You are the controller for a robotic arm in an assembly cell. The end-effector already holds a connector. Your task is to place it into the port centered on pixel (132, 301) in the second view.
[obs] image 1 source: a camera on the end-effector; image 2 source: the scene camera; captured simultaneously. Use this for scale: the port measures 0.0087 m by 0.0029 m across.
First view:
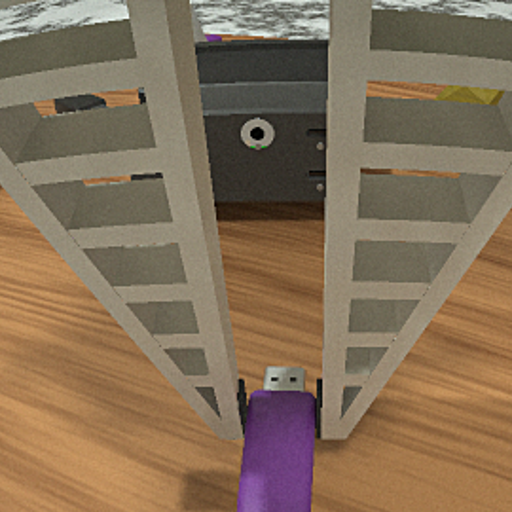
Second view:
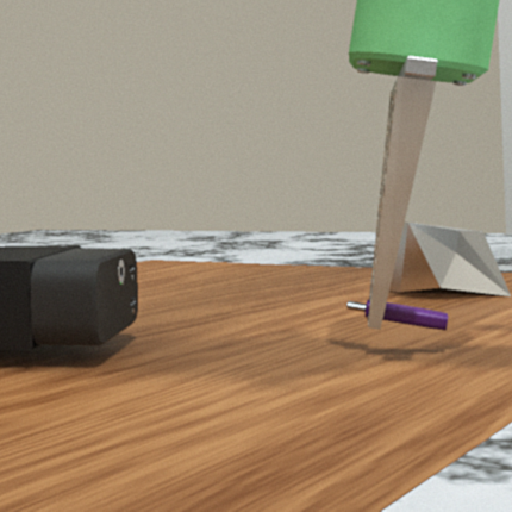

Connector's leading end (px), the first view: (285, 369)
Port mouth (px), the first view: (320, 175)
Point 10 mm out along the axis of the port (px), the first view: (319, 189)
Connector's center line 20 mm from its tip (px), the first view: (278, 457)
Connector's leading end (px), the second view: (347, 304)
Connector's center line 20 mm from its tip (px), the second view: (400, 313)
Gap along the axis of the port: 87.3 mm
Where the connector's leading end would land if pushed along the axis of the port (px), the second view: (129, 303)
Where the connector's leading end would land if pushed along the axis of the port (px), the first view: (298, 175)
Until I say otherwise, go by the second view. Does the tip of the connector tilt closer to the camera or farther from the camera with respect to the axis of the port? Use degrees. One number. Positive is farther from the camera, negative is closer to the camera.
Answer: 1
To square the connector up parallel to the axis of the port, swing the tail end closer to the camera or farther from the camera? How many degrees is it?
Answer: 1° farther
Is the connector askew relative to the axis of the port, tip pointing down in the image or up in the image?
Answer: Up
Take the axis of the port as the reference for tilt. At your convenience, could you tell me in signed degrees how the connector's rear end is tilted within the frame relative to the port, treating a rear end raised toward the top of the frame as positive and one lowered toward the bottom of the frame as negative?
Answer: -10°
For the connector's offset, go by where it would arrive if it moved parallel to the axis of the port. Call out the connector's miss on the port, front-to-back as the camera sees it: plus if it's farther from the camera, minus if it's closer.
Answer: -6.4 mm
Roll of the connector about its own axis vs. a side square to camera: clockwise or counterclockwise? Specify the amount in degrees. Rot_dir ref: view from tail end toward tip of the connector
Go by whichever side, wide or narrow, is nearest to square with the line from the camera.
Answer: 8° counterclockwise
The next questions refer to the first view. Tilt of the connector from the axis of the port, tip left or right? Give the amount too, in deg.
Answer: 1° right
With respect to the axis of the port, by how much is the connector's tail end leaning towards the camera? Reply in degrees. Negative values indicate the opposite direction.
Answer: -10
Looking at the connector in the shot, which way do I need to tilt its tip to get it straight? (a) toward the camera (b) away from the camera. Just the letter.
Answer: b
